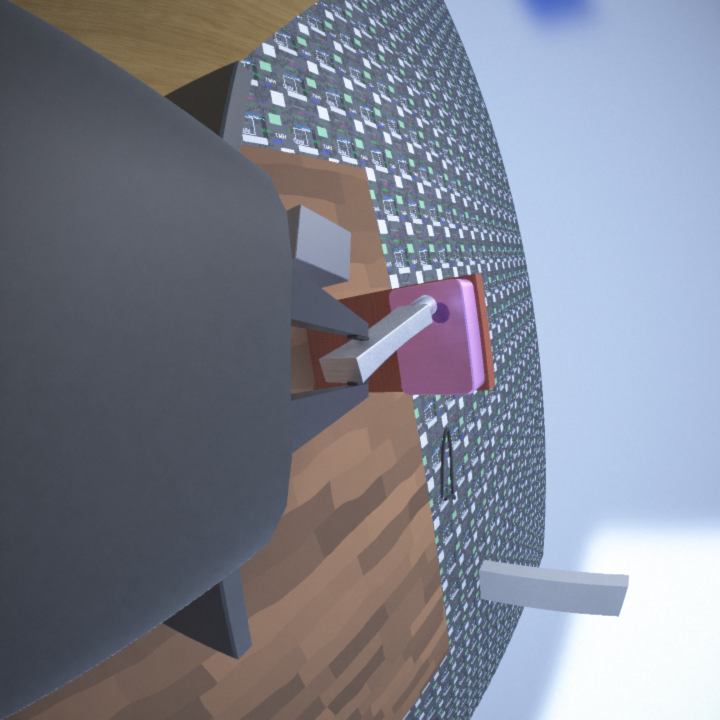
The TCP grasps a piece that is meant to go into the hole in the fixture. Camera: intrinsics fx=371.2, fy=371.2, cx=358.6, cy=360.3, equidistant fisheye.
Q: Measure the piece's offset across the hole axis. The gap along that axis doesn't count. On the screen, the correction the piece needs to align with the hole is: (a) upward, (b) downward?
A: (b) downward
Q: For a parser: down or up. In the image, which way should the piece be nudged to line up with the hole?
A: down
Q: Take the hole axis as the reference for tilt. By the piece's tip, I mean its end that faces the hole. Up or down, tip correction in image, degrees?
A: Down 15°
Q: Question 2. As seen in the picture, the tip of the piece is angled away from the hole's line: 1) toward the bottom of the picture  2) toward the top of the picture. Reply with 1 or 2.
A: 2
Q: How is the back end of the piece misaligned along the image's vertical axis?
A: Tilted down
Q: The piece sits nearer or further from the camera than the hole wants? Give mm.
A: Nearer, 3.8 mm.
